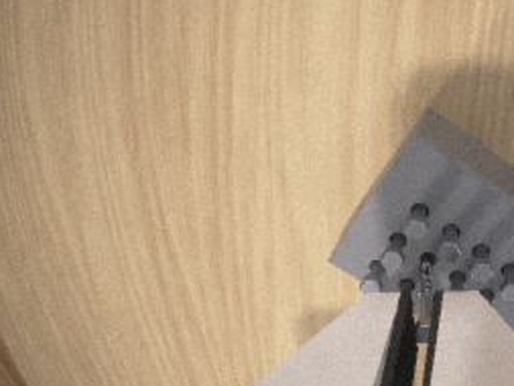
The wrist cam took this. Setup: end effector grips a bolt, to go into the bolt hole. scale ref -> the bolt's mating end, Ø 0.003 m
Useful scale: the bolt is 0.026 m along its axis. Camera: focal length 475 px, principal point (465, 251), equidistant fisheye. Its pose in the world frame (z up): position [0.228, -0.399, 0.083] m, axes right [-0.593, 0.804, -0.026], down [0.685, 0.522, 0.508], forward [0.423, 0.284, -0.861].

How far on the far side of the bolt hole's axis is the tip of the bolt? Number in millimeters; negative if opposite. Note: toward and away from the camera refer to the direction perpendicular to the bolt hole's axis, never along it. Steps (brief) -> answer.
Tip at (425, 266), bolt hole at (428, 259)
Gap along the axis ≈ 0.3 mm
Pushed straight in, it lands at (425, 265)
Its miss has a component of 6.4 px away from the camera
Scale that way ≈ 3.54 px/mm
Offset = 6.4 / 3.54 = 1.8 mm
So: +1.8

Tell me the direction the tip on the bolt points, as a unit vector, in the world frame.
[0.07, -0.08, -0.99]

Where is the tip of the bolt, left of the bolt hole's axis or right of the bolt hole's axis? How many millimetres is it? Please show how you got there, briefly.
Tip at (425, 266), bolt hole at (428, 259)
Gap along the axis ≈ 0.3 mm
Pushed straight in, it lands at (425, 265)
Its miss has a component of 2.0 px left
Scale that way ≈ 4.19 px/mm
Offset = 2.0 / 4.19 = 0.5 mm
So: left, 0.5 mm

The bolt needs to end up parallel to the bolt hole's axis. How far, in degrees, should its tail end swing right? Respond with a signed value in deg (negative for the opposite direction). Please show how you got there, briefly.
Tip at (425, 266)
20 mm back along its center line: (425, 317)
If it were straight, that would be at (415, 318)
The difference has a component of 9.9 px right
At about 4.9 px/mm, that's 9.9 / 4.9 = 2.0 mm
Its tail end leans asin(2.0 / 20) = 6° that way, so its tip points left
So: -6

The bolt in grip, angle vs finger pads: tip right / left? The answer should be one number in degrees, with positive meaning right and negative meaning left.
-6

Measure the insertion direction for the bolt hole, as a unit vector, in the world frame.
[0.00, 0.00, -1.00]

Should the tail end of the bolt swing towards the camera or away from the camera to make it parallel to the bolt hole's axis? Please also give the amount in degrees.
away, 1°

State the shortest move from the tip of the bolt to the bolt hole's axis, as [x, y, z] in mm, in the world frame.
[-1.8, -0.3, 0.0]

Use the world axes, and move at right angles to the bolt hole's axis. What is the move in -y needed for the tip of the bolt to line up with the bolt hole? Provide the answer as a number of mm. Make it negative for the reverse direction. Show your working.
Move right ≈ 0.5 mm, along [-0.43, 0.90, 0.00]
Move away from the camera ≈ -1.8 mm, along [0.90, 0.43, 0.00]
y: 0.5 × 0.9 + -1.8 × 0.43 = -0.3 mm
So: +0.3

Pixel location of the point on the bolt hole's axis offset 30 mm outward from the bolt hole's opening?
(413, 343)

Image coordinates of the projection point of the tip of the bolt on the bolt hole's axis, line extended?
(428, 260)

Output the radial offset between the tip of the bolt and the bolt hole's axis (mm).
1.9 mm
